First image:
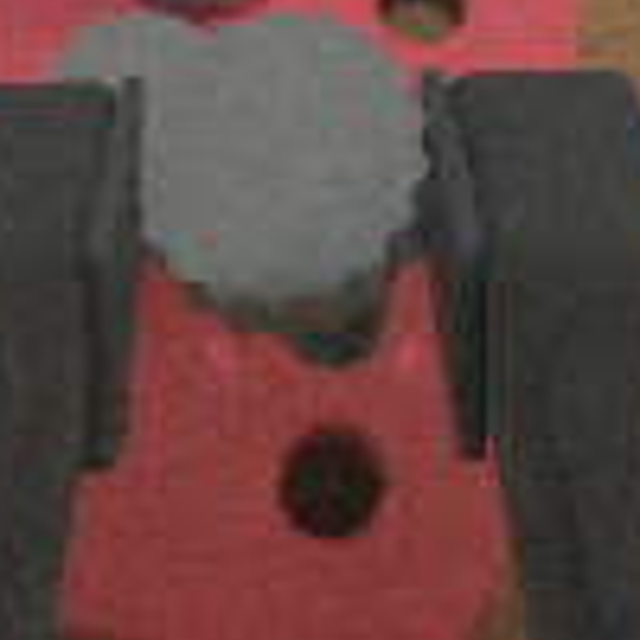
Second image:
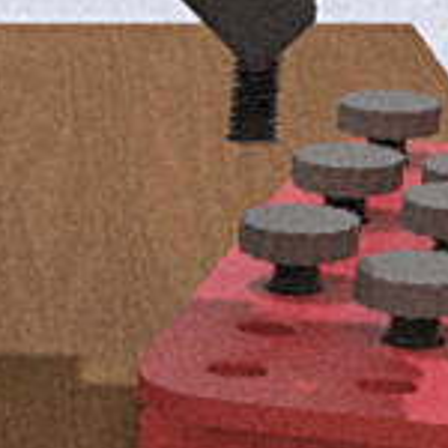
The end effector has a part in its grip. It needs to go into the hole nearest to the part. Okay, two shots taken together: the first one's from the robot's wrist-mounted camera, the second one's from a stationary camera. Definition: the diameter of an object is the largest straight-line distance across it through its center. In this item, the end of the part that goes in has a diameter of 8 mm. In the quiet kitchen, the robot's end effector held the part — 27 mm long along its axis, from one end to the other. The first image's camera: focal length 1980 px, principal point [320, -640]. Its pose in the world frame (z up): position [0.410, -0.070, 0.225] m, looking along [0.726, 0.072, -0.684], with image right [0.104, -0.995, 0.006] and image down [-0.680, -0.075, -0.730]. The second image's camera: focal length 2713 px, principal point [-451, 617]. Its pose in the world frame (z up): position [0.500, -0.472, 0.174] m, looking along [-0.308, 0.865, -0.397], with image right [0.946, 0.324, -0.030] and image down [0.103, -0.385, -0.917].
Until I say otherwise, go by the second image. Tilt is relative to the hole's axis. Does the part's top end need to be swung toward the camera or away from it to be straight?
The top end needs to be swung toward the camera.
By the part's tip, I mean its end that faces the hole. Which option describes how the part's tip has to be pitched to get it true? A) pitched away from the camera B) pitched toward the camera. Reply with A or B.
A
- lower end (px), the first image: [335, 316]
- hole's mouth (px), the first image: [329, 478]
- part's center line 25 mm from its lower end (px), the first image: [281, 163]
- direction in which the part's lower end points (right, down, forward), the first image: [0.14, 0.72, 0.68]
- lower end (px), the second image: [252, 142]
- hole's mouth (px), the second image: [237, 367]
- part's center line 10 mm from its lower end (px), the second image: [256, 73]
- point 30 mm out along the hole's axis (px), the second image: [251, 174]
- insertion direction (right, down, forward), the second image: [0.03, 0.92, 0.40]
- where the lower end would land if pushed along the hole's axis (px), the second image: [235, 367]
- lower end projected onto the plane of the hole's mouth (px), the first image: [330, 481]
